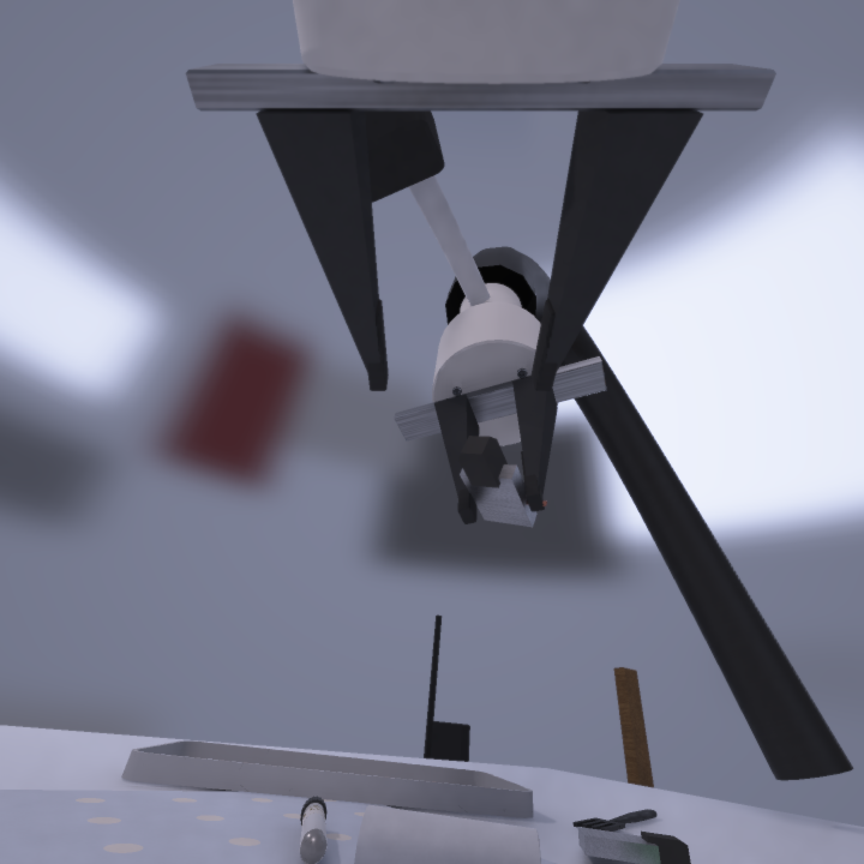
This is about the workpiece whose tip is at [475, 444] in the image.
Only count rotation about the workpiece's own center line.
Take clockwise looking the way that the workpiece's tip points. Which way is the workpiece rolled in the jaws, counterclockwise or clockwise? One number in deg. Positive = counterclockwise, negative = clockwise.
22.3
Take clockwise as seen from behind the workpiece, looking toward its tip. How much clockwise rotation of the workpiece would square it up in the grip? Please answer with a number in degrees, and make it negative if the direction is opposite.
22.3
